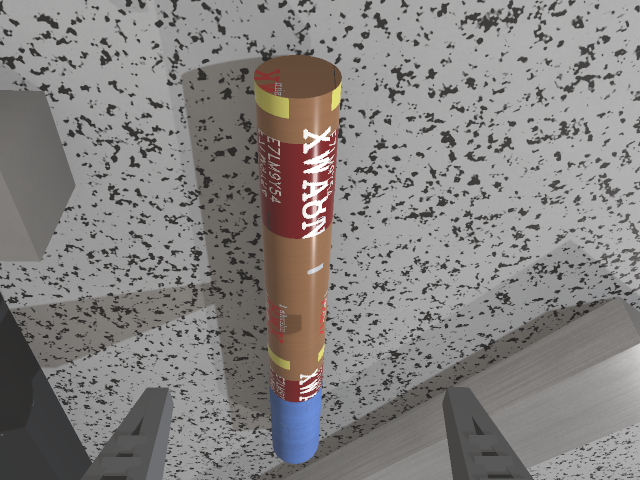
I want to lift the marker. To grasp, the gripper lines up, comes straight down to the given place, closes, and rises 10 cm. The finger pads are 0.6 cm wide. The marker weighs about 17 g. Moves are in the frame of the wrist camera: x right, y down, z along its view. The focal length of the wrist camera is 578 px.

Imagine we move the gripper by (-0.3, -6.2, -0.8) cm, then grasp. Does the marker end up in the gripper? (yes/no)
yes

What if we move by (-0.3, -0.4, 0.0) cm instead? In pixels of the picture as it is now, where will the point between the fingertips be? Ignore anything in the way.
(292, 377)

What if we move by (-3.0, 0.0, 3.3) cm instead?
(197, 361)
